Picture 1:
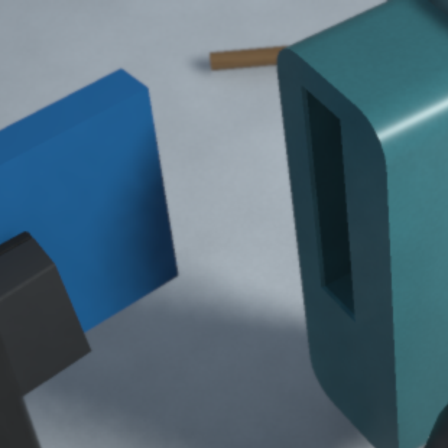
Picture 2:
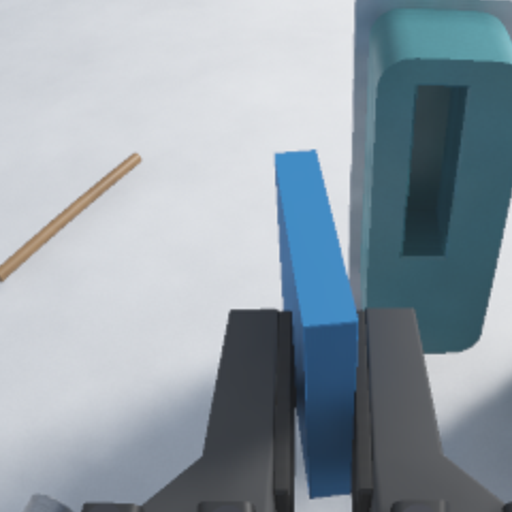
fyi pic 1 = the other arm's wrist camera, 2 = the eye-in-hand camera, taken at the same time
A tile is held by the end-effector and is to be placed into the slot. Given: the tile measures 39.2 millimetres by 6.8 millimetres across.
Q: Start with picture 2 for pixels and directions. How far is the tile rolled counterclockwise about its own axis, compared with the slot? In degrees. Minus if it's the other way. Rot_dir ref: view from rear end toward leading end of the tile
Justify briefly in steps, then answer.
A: Across its leading end, its midline runs from (279, 246) to (317, 242)
Matched to the slot, that would run from (279, 246) to (317, 242)
So it's rolled about 0°
=> 0
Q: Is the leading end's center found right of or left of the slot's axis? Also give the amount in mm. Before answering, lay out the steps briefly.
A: Leading end at (298, 244), slot at (433, 179)
Gap along the axis ≈ 17.6 mm
Pushed straight in, it lands at (299, 185)
Its miss has a component of 133.7 px left
Scale that way ≈ 5.16 px/mm
Offset = 133.7 / 5.16 = 25.9 mm
=> left, 25.9 mm
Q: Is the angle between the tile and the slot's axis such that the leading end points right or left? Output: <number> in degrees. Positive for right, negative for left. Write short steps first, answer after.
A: Leading end at (298, 244)
30 mm back along its center line: (321, 370)
If it were straight, that would be at (295, 376)
The difference has a component of 26.6 px right
At about 6.65 px/mm, that's 26.6 / 6.65 = 4.0 mm
Its rear end leans asin(4.0 / 30) = 8° that way, so its leading end points left
=> -8
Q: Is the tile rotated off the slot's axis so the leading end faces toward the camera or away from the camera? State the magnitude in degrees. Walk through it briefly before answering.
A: Leading end at (298, 244)
30 mm back along its center line: (321, 370)
If it were straight, that would be at (295, 376)
The difference has a component of 3.3 px toward the camera
At about 4.26 px/mm, that's 3.3 / 4.26 = 0.8 mm
Its rear end leans asin(0.8 / 30) = 2° that way, so its leading end points away from the camera
=> away, 2 deg
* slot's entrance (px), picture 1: (329, 211)
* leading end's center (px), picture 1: (152, 177)
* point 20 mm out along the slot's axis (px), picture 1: (221, 266)
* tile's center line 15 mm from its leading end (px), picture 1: (76, 220)
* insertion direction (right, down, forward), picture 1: [0.81, -0.48, 0.34]
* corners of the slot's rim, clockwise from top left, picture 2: (418, 86), (468, 88), (444, 258), (402, 257)
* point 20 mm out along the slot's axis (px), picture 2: (446, 247)
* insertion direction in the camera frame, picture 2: [-0.01, -0.78, 0.63]
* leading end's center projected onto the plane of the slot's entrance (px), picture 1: (243, 134)
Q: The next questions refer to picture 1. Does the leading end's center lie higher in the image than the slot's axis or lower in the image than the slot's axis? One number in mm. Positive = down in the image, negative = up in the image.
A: -17.0
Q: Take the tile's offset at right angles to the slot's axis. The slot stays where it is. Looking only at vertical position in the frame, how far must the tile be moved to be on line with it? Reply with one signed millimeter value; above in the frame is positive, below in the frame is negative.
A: -17.0 mm
